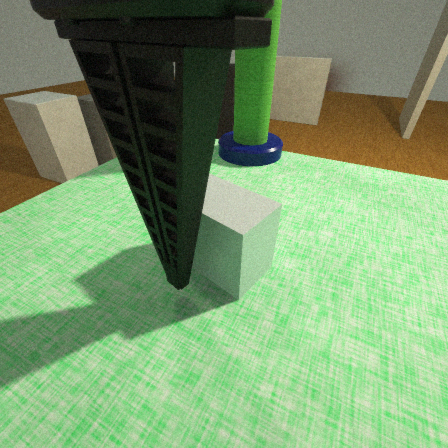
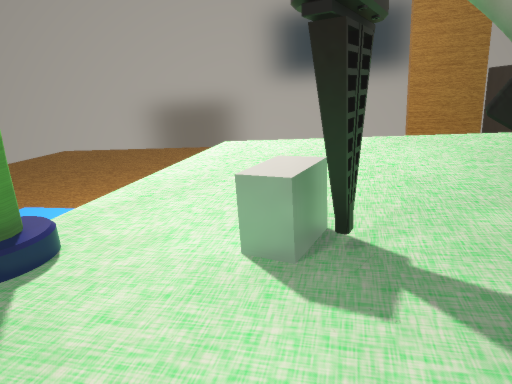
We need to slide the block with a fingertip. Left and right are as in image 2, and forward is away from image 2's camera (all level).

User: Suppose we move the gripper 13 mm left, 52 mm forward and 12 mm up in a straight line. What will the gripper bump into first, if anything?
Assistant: The block
